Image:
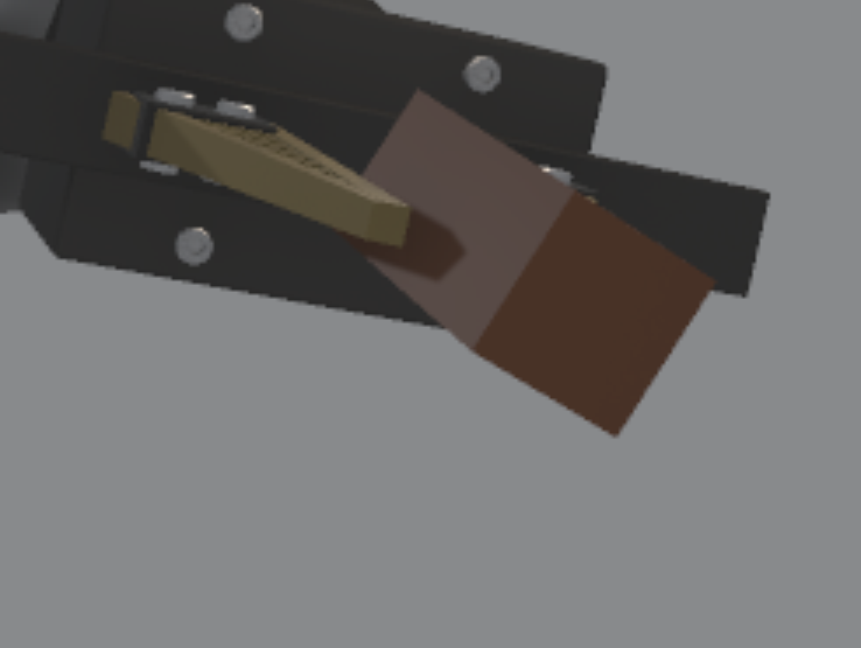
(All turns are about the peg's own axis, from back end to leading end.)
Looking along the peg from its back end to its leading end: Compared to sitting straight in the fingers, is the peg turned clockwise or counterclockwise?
counterclockwise
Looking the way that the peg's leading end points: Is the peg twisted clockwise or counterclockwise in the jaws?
counterclockwise
